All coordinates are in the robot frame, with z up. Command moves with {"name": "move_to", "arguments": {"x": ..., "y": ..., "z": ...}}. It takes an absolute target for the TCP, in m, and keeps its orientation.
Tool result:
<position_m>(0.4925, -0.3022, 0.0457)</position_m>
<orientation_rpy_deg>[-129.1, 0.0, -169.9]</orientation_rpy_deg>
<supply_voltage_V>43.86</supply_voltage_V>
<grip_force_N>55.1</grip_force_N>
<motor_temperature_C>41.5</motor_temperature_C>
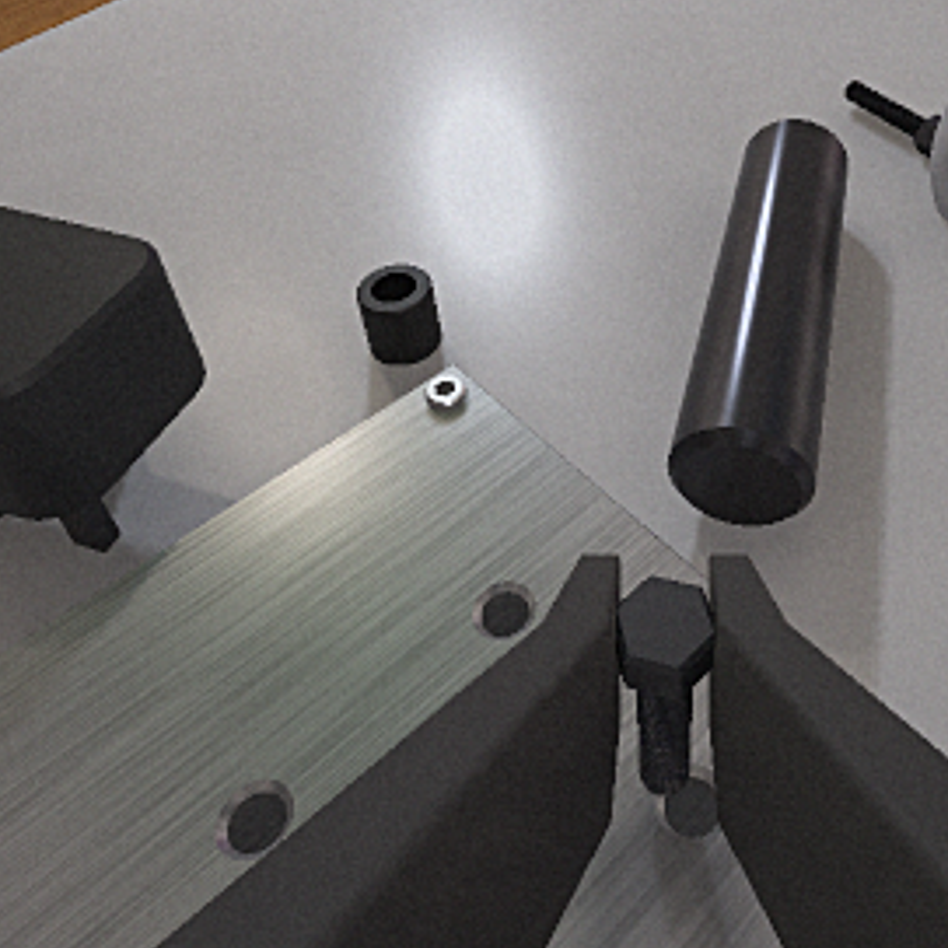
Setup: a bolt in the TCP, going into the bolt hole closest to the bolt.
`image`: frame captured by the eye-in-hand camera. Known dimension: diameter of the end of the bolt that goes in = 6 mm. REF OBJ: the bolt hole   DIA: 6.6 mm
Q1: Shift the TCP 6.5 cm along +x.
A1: {"name": "move_to", "arguments": {"x": 0.5575, "y": -0.3022, "z": 0.0457}}
